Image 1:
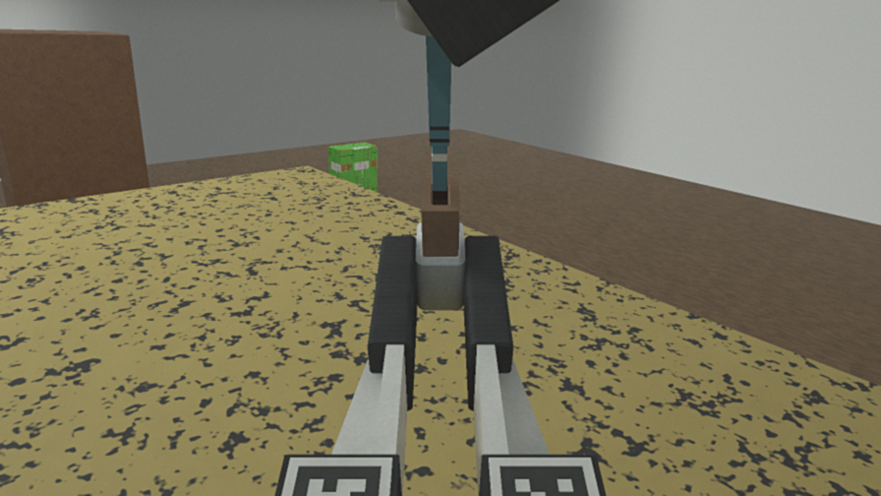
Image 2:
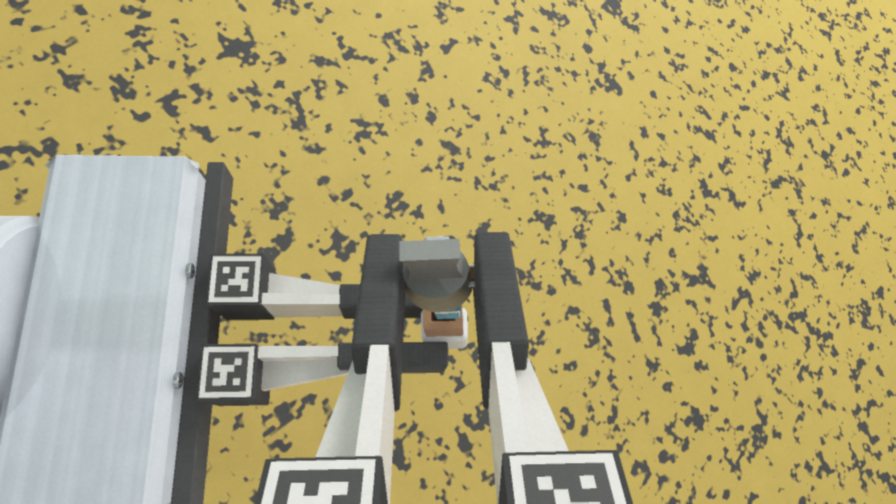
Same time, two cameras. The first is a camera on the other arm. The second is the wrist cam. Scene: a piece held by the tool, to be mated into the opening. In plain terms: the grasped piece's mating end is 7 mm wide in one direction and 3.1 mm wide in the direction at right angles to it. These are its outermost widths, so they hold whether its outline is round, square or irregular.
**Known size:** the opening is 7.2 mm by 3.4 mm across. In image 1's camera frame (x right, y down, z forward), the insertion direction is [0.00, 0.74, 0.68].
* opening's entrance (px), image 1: [440, 193]
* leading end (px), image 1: [439, 181]
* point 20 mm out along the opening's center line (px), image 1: [440, 110]
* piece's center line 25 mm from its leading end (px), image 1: [439, 74]
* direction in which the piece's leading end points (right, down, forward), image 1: [0.00, 0.71, 0.70]
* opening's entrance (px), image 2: [442, 315]
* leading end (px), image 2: [448, 313]
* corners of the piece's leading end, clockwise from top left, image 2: [436, 309], [459, 308], [460, 318], [436, 319]
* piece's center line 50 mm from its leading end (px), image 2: [434, 265]
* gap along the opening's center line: 2.0 mm
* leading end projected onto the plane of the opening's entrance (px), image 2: [448, 315]
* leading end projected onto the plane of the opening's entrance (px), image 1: [439, 188]

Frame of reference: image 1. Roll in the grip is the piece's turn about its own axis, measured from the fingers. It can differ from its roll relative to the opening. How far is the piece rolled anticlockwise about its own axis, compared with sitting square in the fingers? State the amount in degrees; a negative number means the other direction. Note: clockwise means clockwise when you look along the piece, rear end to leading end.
0

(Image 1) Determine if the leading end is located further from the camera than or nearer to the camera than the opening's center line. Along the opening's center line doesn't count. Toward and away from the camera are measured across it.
further

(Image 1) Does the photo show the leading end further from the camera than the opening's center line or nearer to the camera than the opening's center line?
further

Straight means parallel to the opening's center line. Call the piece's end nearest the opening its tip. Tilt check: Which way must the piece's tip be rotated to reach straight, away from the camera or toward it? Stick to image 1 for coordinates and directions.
The tip must be rotated 2° toward the camera.

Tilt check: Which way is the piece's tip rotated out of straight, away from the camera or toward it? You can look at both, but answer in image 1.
The tip is rotated 2° away from the camera.
